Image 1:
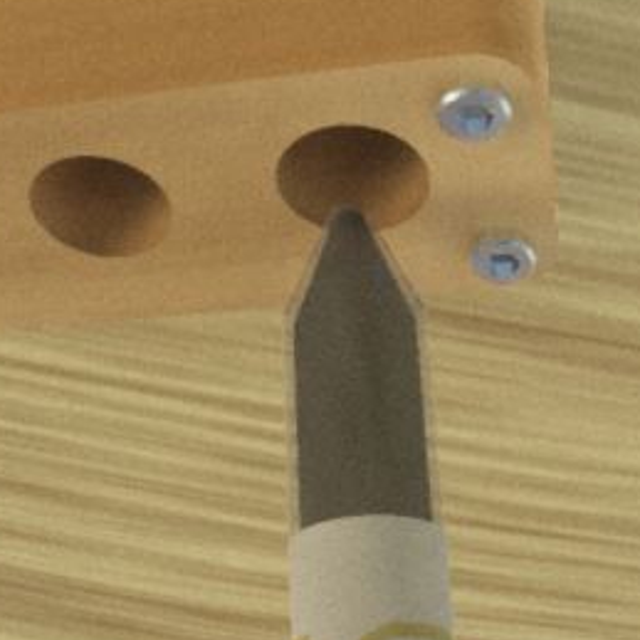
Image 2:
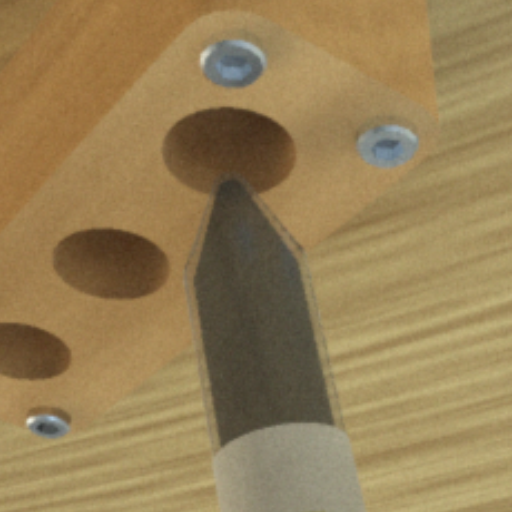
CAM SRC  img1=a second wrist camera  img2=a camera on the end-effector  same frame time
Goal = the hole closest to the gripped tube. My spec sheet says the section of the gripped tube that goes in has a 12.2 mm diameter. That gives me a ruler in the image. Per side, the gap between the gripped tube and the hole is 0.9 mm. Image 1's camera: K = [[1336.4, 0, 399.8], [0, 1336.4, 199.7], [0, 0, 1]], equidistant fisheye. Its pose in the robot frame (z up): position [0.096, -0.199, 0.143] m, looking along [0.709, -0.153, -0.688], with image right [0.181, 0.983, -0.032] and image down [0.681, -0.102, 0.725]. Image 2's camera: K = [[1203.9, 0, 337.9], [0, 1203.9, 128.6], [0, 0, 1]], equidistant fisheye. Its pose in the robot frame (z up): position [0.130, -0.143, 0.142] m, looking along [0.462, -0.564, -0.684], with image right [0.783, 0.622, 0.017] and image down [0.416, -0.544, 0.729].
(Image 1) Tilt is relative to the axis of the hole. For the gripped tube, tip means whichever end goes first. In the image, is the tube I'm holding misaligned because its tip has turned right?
No

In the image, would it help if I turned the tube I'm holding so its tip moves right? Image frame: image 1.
Yes

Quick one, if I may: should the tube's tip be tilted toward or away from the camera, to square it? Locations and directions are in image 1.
Away

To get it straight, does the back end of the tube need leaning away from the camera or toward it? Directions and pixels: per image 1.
Toward the camera

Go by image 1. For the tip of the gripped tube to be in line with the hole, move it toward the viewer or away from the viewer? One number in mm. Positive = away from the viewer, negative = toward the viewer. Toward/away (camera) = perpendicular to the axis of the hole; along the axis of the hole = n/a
-0.4

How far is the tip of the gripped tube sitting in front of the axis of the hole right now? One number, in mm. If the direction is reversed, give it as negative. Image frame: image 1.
-0.4
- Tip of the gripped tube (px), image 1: [348, 211]
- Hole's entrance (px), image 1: [352, 181]
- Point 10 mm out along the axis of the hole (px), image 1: [346, 265]
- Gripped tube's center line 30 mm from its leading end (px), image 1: [366, 530]
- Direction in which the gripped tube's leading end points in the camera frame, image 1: [-0.07, -0.83, 0.56]
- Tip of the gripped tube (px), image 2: [228, 181]
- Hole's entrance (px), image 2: [229, 154]
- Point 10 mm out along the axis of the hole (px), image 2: [224, 229]
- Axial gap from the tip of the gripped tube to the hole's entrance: 3.3 mm
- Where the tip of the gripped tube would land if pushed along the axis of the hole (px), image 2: [230, 156]
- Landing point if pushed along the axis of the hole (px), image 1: [350, 184]
